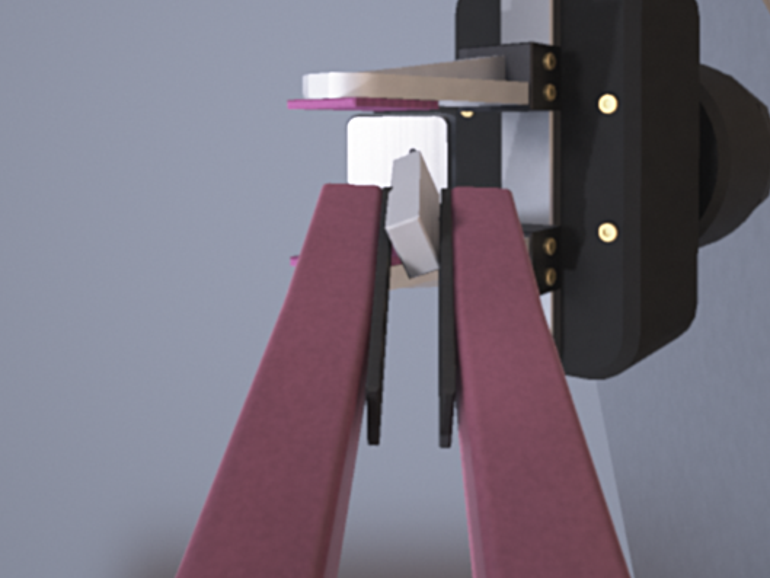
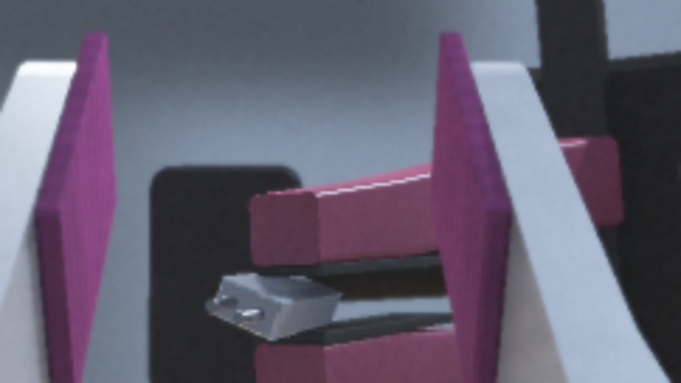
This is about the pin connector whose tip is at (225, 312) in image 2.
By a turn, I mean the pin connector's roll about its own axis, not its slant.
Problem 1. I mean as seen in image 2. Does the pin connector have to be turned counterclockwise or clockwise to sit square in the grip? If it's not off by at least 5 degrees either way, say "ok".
counterclockwise
